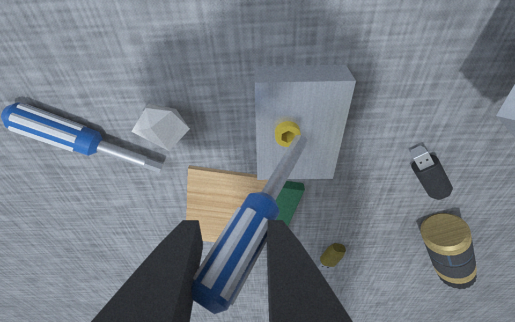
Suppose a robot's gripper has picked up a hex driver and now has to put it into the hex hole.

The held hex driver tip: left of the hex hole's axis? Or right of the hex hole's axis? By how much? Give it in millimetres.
right, 6.1 mm
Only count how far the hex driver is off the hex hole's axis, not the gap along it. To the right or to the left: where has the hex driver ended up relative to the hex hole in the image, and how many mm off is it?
To the right, 6.1 mm
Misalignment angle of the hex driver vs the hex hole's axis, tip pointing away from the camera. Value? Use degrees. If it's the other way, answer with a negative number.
-6
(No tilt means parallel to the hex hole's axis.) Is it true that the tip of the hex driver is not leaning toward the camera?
No
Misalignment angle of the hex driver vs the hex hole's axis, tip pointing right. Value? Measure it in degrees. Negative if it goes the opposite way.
+31
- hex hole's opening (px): [288, 136]
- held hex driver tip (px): [301, 139]
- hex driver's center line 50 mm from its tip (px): [248, 229]
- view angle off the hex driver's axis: 51°
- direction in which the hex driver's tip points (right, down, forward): [0.48, -0.72, 0.50]
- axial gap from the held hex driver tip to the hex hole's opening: 3.1 mm
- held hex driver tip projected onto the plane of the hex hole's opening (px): [300, 135]
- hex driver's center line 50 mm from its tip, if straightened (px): [320, 230]
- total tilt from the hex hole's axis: 32°
